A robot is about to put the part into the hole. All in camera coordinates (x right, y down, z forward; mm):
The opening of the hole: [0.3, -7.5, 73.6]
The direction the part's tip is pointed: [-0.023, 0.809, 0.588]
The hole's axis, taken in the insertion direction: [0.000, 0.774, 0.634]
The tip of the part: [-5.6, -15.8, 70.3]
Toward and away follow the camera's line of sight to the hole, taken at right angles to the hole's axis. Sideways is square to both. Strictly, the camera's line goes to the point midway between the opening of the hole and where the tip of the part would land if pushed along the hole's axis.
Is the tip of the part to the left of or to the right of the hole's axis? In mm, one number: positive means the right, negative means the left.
-5.8
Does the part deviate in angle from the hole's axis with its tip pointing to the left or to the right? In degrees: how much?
left, 1 degree
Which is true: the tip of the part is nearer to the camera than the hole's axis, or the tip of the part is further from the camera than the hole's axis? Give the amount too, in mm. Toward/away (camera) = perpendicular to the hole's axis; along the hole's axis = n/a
further, 2.9 mm
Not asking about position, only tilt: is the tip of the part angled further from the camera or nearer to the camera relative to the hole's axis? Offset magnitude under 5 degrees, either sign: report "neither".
neither
